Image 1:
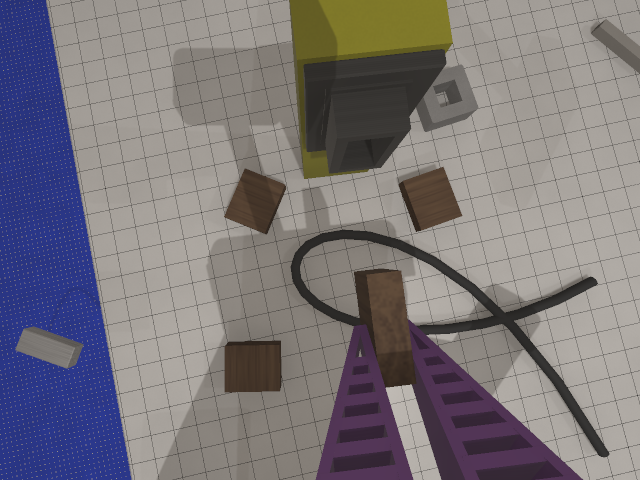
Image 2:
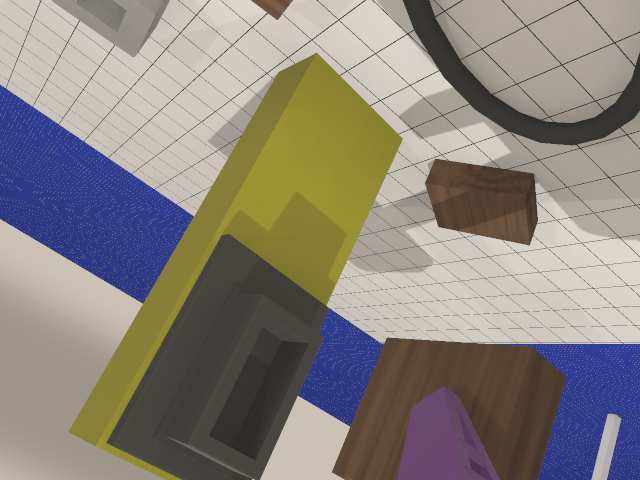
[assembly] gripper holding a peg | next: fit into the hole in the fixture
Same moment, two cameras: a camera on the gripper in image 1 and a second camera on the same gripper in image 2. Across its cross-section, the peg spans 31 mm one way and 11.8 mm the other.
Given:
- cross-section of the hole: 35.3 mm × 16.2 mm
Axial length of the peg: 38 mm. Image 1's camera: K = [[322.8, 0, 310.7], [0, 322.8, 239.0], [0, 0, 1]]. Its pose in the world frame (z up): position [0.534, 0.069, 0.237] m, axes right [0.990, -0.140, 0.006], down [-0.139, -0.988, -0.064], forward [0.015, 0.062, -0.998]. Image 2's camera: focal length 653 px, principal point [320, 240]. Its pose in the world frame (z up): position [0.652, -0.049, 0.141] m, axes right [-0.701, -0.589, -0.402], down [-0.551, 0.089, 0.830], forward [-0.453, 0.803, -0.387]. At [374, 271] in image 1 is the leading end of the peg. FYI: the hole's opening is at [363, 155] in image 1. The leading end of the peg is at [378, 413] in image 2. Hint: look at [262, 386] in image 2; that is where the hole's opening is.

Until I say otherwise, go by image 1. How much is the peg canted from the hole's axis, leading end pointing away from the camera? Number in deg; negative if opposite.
0
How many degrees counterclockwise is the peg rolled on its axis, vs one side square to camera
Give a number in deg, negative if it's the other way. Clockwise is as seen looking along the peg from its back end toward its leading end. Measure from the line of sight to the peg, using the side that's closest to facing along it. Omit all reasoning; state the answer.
-11
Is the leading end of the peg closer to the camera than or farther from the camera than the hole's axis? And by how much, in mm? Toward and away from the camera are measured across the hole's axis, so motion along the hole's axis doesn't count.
1.0 mm closer
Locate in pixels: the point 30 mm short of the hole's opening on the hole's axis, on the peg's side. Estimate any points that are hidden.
[373, 230]
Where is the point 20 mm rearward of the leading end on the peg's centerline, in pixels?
[381, 323]
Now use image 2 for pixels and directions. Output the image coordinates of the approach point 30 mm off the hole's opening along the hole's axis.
[330, 399]
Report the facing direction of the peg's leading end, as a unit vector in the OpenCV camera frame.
[-0.60, 0.08, 0.79]
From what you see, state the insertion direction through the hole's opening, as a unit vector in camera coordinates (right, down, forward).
[-0.61, 0.08, 0.79]
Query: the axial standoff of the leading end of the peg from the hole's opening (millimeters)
45.6
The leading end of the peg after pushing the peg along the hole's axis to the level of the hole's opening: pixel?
[265, 391]
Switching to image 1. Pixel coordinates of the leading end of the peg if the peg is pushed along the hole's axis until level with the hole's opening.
[359, 155]
